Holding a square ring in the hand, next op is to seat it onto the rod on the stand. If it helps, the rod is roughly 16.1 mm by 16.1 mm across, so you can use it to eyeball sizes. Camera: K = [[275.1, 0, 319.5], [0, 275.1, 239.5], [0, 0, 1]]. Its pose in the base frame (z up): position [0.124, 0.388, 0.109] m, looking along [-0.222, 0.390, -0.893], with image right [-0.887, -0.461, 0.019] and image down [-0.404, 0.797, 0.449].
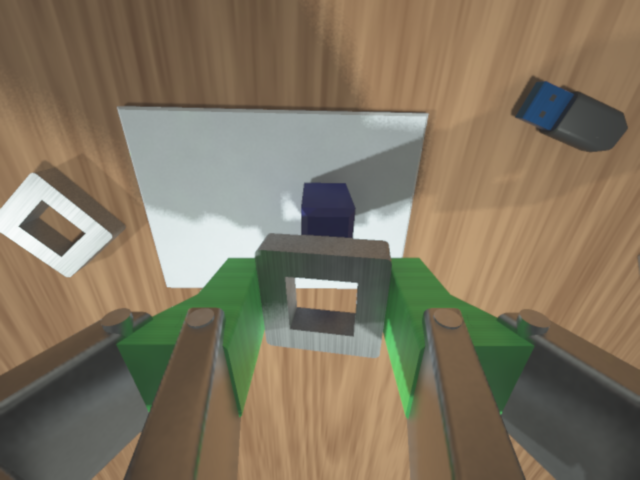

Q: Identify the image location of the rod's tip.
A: (327, 235)
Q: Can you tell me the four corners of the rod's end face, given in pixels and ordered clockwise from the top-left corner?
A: (307, 216), (349, 217), (346, 253), (307, 253)
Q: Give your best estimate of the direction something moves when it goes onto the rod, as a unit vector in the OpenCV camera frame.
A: [-0.02, -0.45, 0.89]
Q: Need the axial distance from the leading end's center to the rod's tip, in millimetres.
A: 9.3
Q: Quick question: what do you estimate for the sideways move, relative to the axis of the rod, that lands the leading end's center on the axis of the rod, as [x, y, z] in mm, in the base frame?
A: [4.7, -10.7, 0.0]
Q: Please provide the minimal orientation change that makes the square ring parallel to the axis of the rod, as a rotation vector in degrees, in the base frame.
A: [6, -8, 0]
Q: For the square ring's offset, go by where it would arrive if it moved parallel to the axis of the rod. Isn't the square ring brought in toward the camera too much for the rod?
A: No
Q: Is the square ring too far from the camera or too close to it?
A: Too far from the camera, by 11.5 mm.
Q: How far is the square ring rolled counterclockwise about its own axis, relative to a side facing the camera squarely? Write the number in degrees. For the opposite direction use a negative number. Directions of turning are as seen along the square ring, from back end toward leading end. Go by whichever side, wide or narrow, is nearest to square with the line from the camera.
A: 10
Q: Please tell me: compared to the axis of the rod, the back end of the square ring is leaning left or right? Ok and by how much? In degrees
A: 10° left
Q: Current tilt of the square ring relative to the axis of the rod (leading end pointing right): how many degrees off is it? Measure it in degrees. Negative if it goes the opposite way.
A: 10
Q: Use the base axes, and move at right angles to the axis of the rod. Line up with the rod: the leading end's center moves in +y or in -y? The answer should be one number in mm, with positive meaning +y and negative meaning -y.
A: -10.7
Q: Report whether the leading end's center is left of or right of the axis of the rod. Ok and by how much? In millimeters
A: 1.7 mm left
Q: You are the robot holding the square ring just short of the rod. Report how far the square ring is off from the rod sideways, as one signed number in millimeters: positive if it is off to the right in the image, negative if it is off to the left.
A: -1.7 mm
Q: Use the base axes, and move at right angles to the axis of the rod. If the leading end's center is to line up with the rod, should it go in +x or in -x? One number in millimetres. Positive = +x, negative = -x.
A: 4.7
